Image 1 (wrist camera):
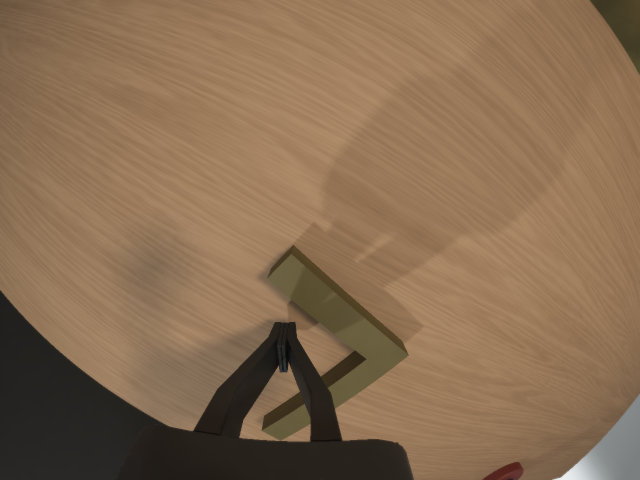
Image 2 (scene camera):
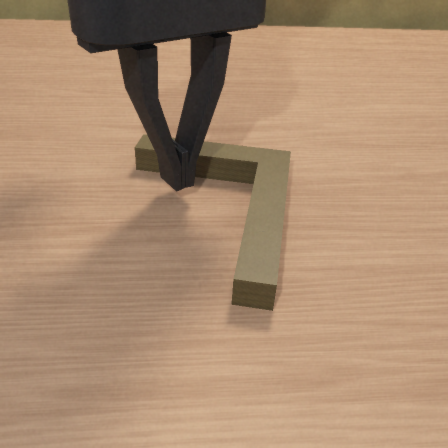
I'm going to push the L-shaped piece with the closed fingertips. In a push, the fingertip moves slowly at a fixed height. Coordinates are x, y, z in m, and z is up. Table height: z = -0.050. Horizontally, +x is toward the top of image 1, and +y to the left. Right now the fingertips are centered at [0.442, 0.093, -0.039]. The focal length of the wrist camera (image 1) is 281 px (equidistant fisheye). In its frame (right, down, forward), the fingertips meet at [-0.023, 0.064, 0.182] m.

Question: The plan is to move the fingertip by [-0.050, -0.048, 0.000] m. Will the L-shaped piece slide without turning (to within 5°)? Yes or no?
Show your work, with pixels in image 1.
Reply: The push goes from [286, 335] to [352, 386].
In image 1, it goes mostly right.
The center of mass is at [329, 364].
The push's line passes through the center of mass.
Pushing right, through the center of mass, slides it with almost no turn.
Answer: Yes

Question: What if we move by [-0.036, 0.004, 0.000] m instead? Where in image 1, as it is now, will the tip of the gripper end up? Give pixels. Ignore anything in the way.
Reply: [283, 373]

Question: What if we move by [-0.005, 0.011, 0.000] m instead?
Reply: [270, 341]
